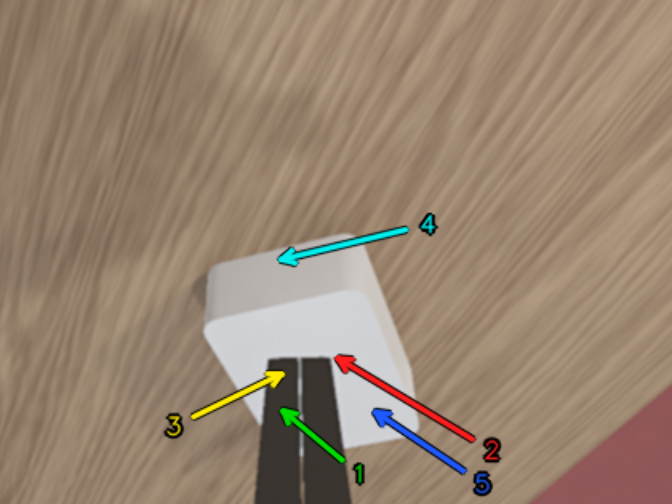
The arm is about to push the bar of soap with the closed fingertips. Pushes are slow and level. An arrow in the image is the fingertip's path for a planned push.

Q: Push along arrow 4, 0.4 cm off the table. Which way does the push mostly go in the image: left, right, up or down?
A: left

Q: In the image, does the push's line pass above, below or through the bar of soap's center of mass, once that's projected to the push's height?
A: Above it

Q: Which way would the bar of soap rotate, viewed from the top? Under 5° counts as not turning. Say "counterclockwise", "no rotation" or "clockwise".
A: counterclockwise
